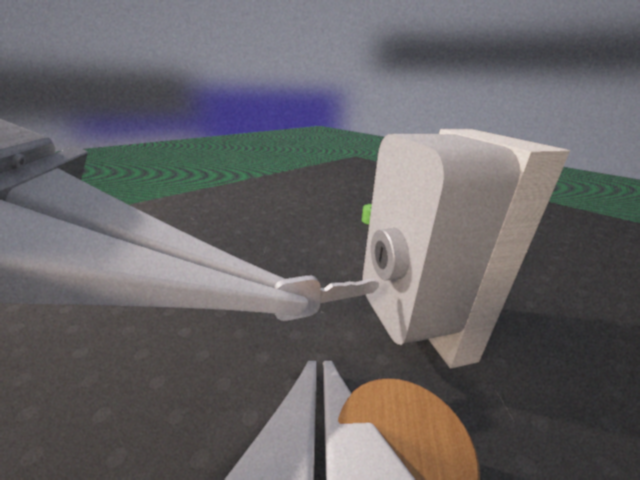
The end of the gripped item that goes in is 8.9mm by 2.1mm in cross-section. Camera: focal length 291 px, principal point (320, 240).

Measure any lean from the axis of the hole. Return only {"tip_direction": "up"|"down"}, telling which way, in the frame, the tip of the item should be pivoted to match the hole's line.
{"tip_direction": "down"}
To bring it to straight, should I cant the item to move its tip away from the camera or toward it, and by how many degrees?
Tip toward the camera, 3°
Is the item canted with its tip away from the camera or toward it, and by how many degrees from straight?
Tip away from the camera, 3°
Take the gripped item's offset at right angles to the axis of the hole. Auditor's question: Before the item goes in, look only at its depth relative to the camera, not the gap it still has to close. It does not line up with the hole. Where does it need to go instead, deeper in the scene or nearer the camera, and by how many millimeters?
Nearer the camera, 4.5 mm
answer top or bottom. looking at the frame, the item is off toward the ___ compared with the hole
bottom
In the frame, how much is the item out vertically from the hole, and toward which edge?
14.4 mm, toward the bottom edge
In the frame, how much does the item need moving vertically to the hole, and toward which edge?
14.4 mm, toward the top edge
